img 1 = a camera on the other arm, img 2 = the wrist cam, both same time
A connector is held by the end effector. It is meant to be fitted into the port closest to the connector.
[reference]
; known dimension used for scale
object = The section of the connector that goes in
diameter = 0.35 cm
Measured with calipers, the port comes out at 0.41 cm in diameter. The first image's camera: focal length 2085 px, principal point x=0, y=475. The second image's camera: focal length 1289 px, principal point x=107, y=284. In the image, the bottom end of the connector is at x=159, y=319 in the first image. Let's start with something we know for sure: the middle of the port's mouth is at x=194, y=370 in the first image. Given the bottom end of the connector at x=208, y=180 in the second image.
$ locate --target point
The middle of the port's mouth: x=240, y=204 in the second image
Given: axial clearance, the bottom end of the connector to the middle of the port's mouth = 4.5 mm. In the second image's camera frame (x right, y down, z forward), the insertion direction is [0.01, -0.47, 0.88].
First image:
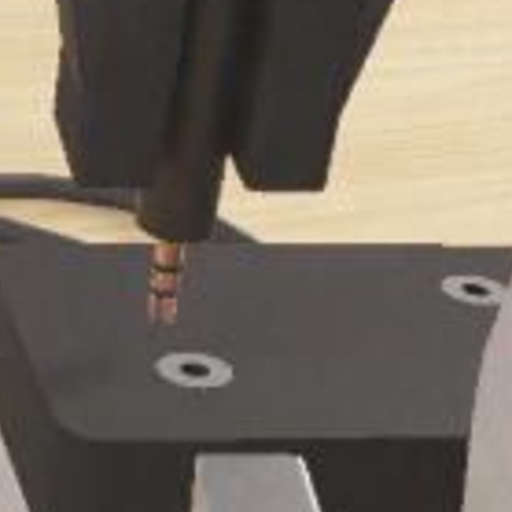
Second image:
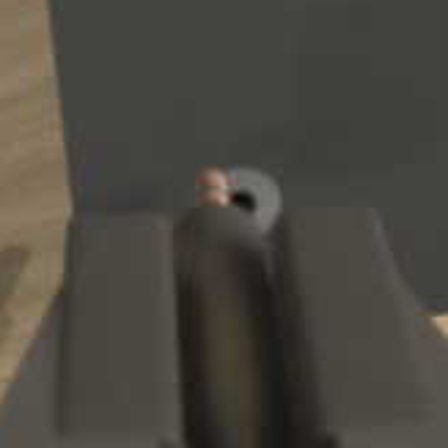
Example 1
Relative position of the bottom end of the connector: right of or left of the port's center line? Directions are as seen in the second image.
Left
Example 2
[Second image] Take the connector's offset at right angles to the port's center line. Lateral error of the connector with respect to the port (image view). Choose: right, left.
Left
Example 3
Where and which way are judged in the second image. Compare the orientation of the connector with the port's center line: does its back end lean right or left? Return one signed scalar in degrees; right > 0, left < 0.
-1
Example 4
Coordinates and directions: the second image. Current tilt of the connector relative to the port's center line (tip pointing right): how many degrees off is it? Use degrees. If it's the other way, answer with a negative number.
1
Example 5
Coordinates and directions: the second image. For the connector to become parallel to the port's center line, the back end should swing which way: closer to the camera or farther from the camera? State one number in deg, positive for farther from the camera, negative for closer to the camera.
-6
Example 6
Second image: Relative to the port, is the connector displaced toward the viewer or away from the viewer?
Toward the viewer
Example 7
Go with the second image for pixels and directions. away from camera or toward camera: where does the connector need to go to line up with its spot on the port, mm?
away from camera, 6.0 mm
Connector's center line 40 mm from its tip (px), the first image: x=206, y=29
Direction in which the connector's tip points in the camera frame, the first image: [-0.09, 0.81, 0.58]
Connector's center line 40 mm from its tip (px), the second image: x=231, y=391
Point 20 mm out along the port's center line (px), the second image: x=254, y=280
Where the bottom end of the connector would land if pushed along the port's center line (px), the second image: x=206, y=165
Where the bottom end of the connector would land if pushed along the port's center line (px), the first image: x=154, y=350
